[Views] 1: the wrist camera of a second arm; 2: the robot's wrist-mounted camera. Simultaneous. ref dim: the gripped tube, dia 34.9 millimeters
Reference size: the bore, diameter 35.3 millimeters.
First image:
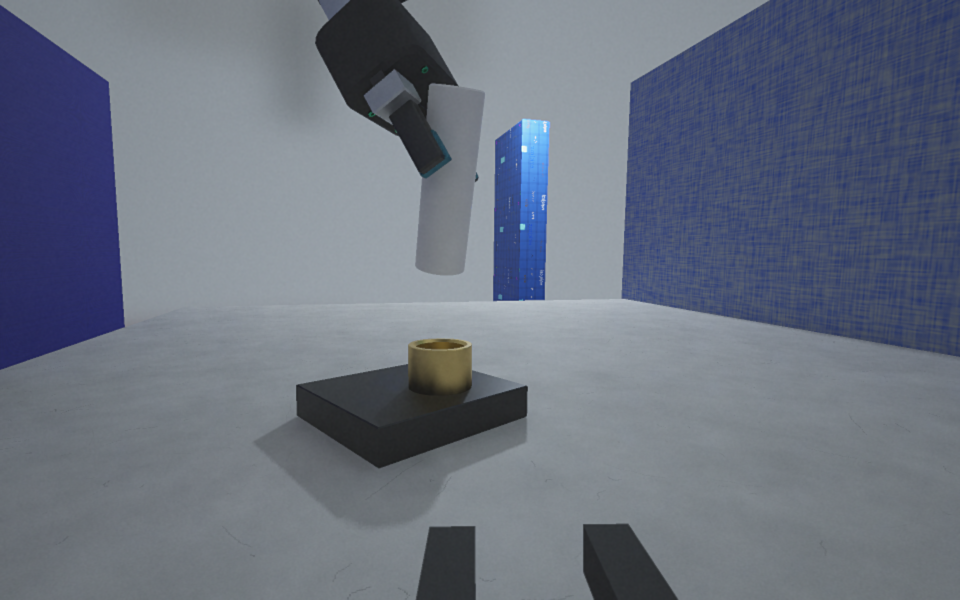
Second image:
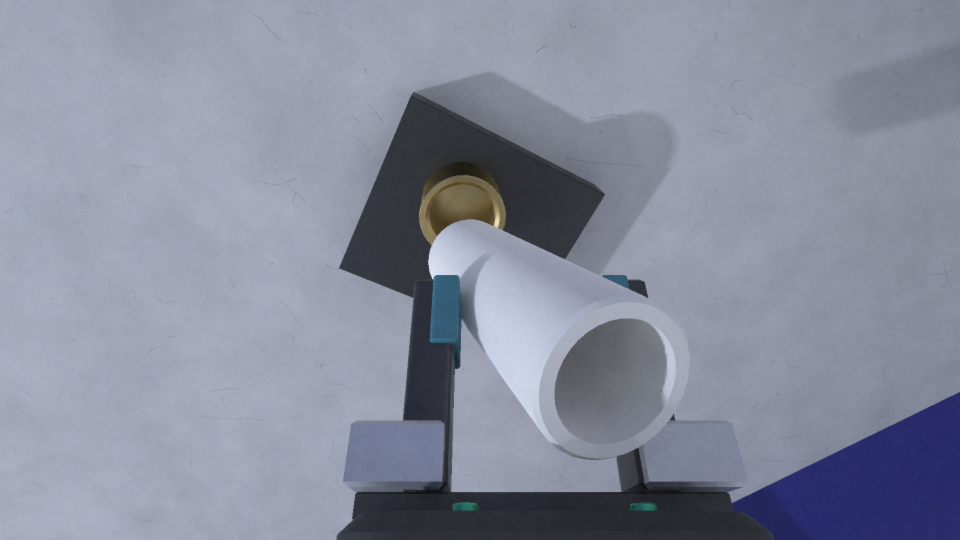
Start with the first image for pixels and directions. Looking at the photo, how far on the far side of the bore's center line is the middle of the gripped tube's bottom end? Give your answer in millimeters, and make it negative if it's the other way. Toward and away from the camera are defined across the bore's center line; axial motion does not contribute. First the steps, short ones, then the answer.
The first image: leading end at (439, 267), bore at (440, 343)
The second image: leading end at (469, 260), bore at (462, 218)
Let g be the gap along the axis, d the offset away from the first image's camera, and s the offset to the right in the first image
s ≈ -0.5 mm
In the first image it looks 53.9 mm out along the axis: 0.98 g + 0.19 d = 53.9
In the second image it looks 1.2 mm across the axis (right is positive): -0.93 d - 0.36 s = 1.2
Solving: g = 55.2 mm, d = -1.1 mm
So: -1.1
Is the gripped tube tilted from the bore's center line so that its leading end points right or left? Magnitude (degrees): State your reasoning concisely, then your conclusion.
Leading end at (439, 267)
50 mm back along its center line: (446, 196)
If it were straight, that would be at (440, 195)
The difference has a component of 6.7 px right
At about 1.47 px/mm, that's 6.7 / 1.47 = 4.6 mm
Its back end leans asin(4.6 / 50) = 5° that way, so its leading end points left
So: 5° left
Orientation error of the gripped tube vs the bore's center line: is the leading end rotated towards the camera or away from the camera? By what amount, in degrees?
16° away
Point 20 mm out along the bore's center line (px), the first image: (440, 316)
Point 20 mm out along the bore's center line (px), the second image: (463, 231)
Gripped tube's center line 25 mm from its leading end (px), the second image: (485, 273)
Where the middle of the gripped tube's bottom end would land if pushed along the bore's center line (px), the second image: (465, 218)
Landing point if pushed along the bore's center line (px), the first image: (439, 344)
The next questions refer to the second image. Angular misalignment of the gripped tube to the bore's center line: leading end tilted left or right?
Left
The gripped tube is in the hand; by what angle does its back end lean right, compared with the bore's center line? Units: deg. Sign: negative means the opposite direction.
13
